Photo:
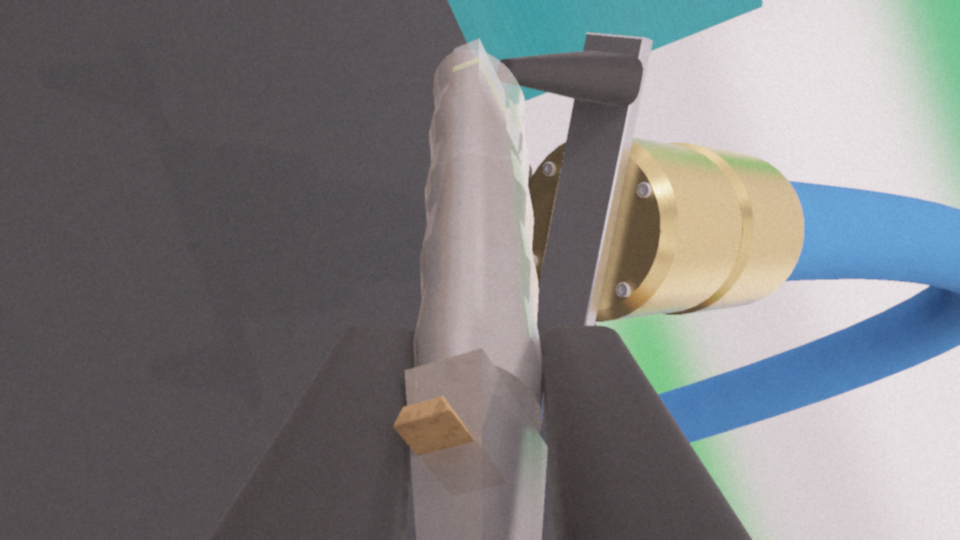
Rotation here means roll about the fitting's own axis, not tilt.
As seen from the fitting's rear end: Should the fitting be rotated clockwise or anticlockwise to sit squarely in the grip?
Clockwise
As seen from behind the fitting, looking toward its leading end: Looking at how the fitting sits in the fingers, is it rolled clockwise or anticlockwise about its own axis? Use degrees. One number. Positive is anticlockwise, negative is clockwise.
24
